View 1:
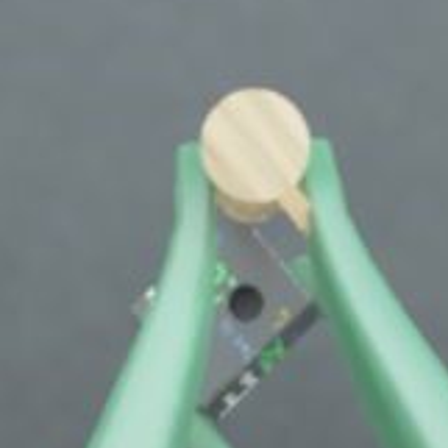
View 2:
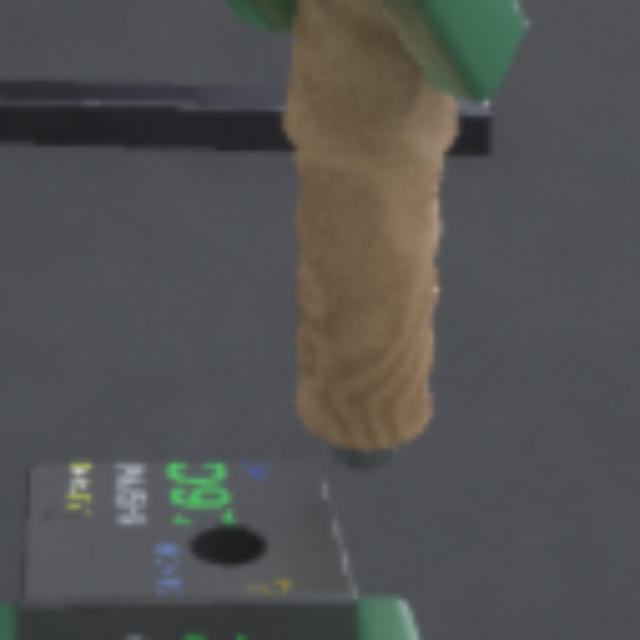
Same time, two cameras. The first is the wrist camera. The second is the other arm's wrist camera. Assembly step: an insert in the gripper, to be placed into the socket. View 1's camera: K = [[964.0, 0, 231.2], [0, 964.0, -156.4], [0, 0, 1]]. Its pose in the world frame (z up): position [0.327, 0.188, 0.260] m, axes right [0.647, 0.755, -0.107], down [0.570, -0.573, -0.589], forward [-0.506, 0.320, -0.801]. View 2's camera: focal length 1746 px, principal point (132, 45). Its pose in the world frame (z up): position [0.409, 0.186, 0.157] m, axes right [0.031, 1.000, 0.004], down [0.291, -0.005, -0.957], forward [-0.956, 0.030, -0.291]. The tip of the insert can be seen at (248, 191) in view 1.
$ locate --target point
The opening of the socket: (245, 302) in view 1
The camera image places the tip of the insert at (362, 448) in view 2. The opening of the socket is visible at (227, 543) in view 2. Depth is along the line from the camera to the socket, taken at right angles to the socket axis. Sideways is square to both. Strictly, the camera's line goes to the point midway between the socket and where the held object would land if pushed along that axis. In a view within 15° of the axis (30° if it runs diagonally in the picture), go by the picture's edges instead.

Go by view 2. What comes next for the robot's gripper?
Tilt the insert's back end 14.8° farther from the camera, pivoting on its leading end. Shift the insert 11 mm left and 15 mm closer to the camera. Then slide it straight in.
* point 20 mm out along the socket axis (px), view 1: (230, 272)
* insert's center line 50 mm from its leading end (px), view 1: (253, 160)
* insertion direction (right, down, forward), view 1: [0.13, 0.60, 0.79]
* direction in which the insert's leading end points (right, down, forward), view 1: [0.00, 0.41, 0.91]
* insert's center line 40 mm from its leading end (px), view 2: (372, 47)
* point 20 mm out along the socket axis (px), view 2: (231, 308)
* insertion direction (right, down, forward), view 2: [0.00, 0.96, 0.26]
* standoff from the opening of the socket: 1 mm
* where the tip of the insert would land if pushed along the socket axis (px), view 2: (362, 456)
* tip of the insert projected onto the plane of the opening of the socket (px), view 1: (249, 193)
